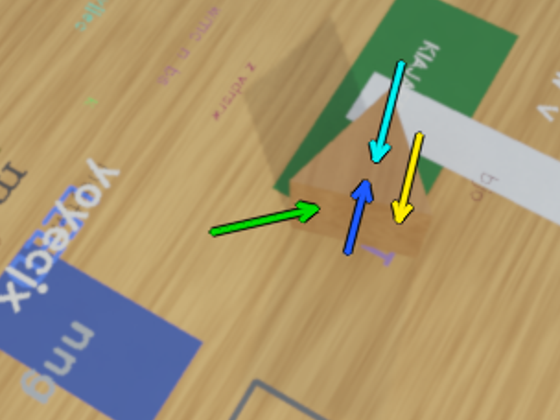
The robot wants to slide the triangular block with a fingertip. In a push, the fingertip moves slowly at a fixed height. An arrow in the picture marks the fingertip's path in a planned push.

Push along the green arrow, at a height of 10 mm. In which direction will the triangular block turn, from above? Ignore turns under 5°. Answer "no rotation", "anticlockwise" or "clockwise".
no rotation
